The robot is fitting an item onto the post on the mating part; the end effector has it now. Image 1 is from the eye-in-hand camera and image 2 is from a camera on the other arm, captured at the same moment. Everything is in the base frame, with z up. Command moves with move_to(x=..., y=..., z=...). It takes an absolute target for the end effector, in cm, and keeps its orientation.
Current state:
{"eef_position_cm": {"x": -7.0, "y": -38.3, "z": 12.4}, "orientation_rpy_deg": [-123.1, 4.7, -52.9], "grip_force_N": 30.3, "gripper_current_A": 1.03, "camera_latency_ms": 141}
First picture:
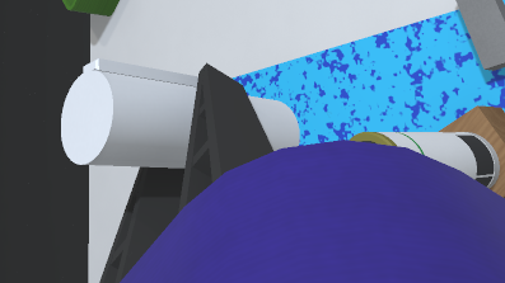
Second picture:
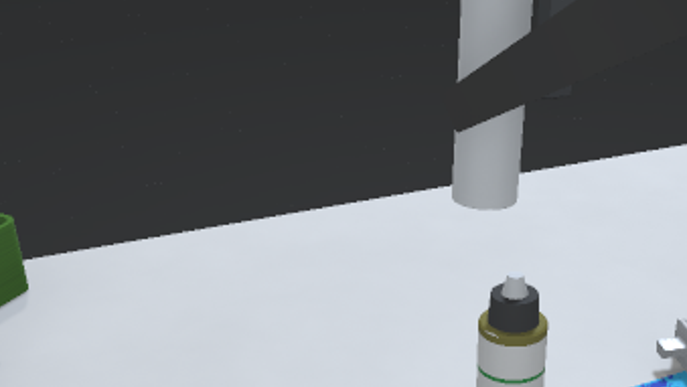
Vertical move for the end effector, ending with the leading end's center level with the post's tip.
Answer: move_to(x=-7.0, y=-38.3, z=10.5)
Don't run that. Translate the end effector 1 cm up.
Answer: move_to(x=-7.0, y=-38.3, z=13.4)
